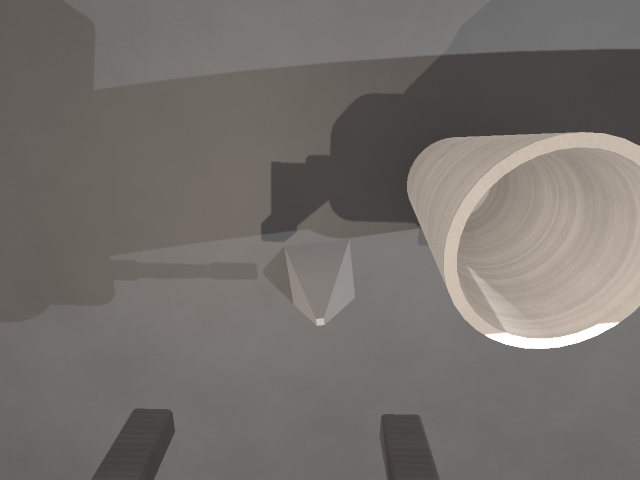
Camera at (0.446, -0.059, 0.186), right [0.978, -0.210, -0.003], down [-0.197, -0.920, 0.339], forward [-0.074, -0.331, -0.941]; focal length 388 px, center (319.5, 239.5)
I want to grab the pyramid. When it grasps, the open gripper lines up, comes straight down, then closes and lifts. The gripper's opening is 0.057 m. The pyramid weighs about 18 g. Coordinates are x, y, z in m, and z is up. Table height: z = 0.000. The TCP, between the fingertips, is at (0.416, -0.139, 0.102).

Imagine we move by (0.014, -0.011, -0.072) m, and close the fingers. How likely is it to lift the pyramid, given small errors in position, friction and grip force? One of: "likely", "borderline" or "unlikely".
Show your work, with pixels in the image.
Open fingertips: (267, 312) and (391, 315)
Their height above the table: 0.030 m
Way in: clear.
The fingers overlap it by 0.012 m from their tips.
Width at the pads: 0.014 m
Once gripped, the pads press on it about 20° from head-on.
Weight: about 18 g
Center of mass: (320, 283), 0.006 m horizontally from the middle of where it's gripped
The pads can hold that.
Answer: likely
